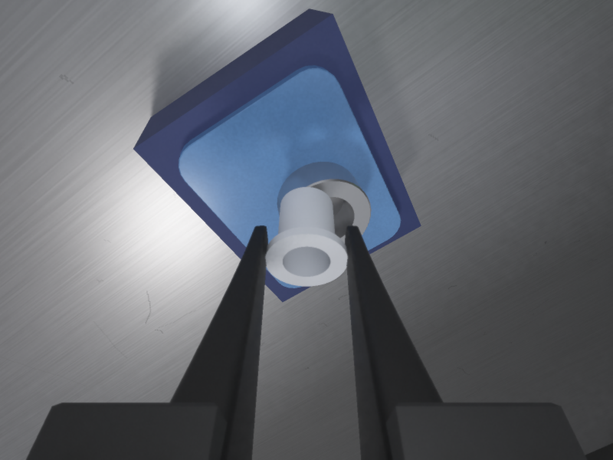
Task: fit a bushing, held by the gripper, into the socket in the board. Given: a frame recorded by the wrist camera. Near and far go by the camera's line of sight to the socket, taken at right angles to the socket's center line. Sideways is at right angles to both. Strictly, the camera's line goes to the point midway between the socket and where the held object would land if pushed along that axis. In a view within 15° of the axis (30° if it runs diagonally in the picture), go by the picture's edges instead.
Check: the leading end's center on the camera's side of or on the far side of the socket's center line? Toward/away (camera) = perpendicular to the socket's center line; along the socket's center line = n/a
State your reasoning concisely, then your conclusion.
Leading end at (306, 207), socket at (327, 221)
Gap along the axis ≈ 2.9 mm
Pushed straight in, it lands at (304, 201)
Its miss has a component of 27.0 px towards the camera
Scale that way ≈ 3.1 px/mm
Offset = 27.0 / 3.1 = 8.7 mm
=> camera's side

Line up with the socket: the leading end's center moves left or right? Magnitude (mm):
right, 3.8 mm

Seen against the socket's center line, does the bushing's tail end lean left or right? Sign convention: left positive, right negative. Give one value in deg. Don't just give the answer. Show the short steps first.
Leading end at (306, 207)
10 mm back along its center line: (306, 236)
If it were straight, that would be at (315, 230)
The difference has a component of 10.7 px left
At about 4.37 px/mm, that's 10.7 / 4.37 = 2.4 mm
Its tail end leans asin(2.4 / 10) = 14° that way, so its leading end points right
=> 14

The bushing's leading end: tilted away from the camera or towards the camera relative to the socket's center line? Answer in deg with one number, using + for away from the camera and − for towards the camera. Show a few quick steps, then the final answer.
Leading end at (306, 207)
10 mm back along its center line: (306, 236)
If it were straight, that would be at (315, 230)
The difference has a component of 3.4 px away from the camera
At about 3.46 px/mm, that's 3.4 / 3.46 = 1.0 mm
Its tail end leans asin(1.0 / 10) = 6° that way, so its leading end points towards the camera
=> -6
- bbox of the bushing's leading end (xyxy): [280, 187, 332, 226]
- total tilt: 15°
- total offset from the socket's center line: 9.5 mm
